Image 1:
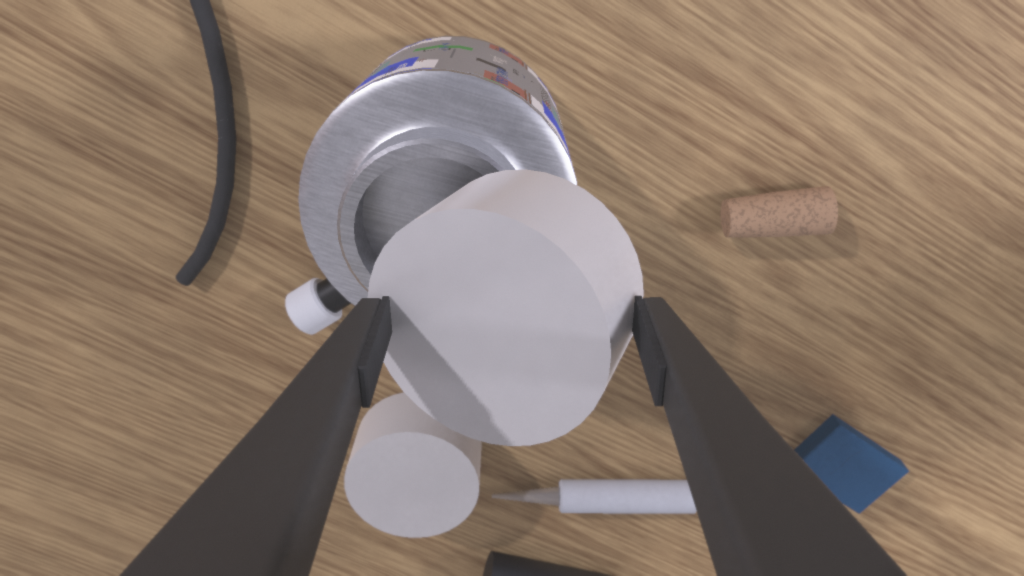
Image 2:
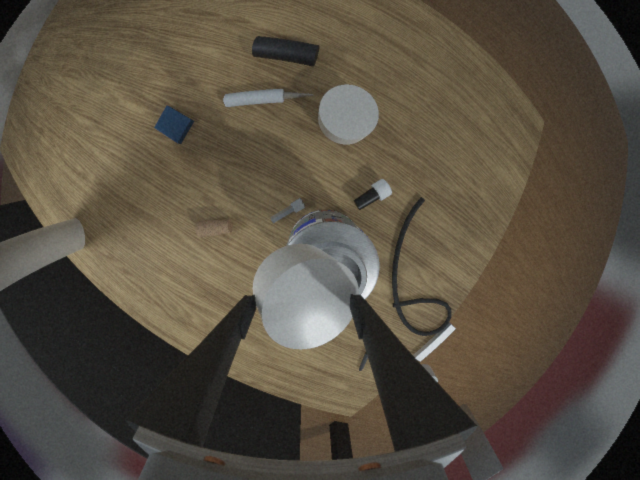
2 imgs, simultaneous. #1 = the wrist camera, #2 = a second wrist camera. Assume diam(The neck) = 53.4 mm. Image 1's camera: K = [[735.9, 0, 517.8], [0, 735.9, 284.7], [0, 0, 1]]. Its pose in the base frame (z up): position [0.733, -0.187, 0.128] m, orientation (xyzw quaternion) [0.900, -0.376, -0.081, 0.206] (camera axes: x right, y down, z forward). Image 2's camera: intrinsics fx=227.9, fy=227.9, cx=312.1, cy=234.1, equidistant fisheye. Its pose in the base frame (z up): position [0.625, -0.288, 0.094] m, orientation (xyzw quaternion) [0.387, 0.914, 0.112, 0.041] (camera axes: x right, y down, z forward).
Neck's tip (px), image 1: (434, 235)
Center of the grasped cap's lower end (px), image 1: (530, 280)
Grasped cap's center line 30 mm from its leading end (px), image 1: (483, 334)
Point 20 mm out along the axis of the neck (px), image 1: (426, 265)
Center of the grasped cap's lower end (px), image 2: (296, 285)
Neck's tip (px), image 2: (332, 280)
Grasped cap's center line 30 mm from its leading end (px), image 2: (313, 308)
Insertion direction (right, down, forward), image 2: [-0.01, -0.24, 0.97]
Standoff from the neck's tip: 18.3 mm
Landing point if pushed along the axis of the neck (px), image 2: (297, 274)
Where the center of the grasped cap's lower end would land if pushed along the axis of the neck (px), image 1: (529, 252)

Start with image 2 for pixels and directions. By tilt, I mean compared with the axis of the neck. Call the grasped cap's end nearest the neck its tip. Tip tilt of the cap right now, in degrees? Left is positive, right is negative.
+22°

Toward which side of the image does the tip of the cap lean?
Left

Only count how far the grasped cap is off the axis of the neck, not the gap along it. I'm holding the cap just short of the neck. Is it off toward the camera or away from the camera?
It's off toward the camera.

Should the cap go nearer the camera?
No

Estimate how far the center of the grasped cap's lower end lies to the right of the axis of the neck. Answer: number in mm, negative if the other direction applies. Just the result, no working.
-25.8

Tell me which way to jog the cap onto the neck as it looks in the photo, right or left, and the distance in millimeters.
Right, 25.8 millimeters

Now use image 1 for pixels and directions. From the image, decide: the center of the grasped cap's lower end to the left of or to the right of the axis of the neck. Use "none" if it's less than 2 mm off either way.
Right

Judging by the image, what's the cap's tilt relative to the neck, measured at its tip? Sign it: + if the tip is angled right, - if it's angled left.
22°

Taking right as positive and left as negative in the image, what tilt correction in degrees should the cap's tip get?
-22°
